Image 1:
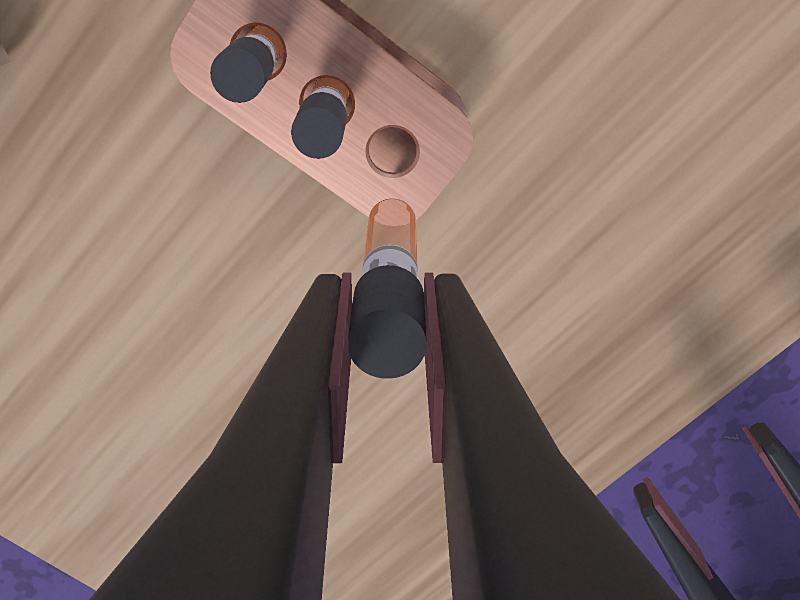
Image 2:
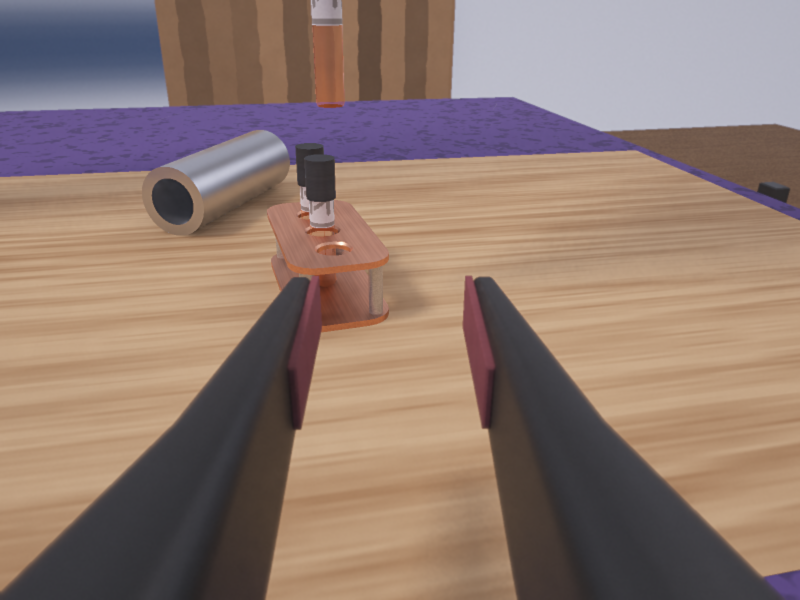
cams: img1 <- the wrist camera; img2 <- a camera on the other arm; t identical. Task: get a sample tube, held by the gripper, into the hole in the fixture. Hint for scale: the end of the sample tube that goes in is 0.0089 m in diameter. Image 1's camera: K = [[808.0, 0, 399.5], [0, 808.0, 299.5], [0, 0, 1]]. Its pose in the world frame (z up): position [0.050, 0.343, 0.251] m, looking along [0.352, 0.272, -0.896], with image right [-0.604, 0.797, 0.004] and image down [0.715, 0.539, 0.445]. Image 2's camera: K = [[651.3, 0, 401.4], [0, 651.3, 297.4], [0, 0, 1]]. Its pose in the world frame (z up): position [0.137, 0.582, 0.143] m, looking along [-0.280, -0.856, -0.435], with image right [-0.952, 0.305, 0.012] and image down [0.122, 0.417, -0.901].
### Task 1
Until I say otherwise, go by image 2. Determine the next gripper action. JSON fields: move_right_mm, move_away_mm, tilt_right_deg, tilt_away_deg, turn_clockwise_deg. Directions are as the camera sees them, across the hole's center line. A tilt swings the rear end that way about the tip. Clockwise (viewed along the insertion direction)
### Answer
{"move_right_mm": -0.6, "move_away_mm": -0.5, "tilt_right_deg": 0, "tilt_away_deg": -1, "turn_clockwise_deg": 0}
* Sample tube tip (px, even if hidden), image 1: [392, 219]
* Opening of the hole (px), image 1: [392, 151]
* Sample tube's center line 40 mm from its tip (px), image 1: [388, 317]
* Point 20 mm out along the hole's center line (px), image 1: [392, 177]
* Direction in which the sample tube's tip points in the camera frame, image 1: [0.01, -0.44, 0.90]
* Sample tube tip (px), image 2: [330, 105]
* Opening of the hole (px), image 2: [333, 248]
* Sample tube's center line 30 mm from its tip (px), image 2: [326, 0]
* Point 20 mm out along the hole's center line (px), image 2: [331, 192]
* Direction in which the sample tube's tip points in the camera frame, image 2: [-0.01, 0.90, 0.43]
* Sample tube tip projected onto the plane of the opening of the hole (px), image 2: [335, 247]
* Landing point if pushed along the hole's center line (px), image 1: [393, 148]
